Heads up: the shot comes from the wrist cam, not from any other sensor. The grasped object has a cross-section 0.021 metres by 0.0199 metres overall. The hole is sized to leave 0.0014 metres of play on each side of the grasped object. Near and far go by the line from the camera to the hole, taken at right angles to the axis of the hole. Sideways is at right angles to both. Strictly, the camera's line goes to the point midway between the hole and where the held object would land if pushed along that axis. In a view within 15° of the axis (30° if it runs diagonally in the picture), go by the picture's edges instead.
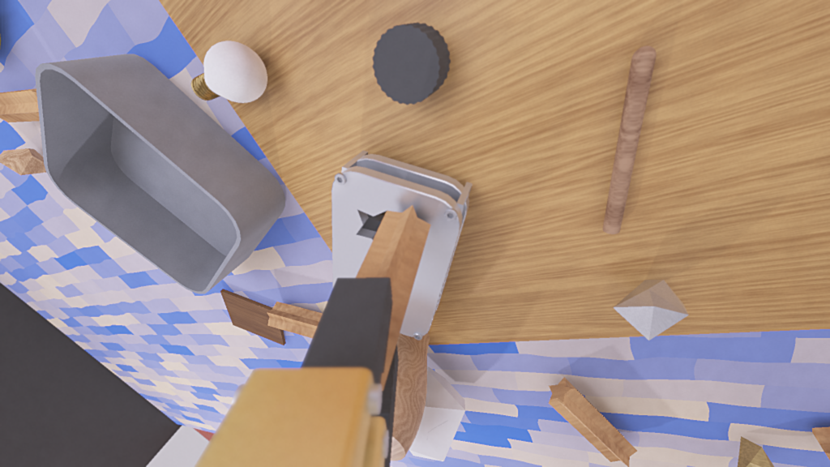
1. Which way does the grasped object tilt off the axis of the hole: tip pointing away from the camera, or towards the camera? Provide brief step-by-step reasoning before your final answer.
Tip at (408, 221)
30 mm back along its center line: (390, 268)
If it were straight, that would be at (381, 261)
The difference has a component of 2.0 px away from the camera
At about 1.76 px/mm, that's 2.0 / 1.76 = 1.1 mm
Its tail end leans asin(1.1 / 30) = 2° that way, so its tip points towards the camera
=> Towards
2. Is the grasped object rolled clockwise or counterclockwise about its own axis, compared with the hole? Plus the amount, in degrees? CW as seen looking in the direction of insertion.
12° counterclockwise
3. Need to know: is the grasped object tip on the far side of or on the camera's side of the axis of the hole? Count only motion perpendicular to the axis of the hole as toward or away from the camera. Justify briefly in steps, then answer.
Tip at (408, 221), hole at (376, 229)
Gap along the axis ≈ 2.9 mm
Pushed straight in, it lands at (410, 218)
Its miss has a component of 28.4 px towards the camera
Scale that way ≈ 1.57 px/mm
Offset = 28.4 / 1.57 = 18.1 mm
=> Camera's side
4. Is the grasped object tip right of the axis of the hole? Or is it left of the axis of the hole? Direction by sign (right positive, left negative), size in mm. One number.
10.1
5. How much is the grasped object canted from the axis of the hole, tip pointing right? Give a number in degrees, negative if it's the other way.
-8
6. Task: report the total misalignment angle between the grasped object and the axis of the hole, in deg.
9
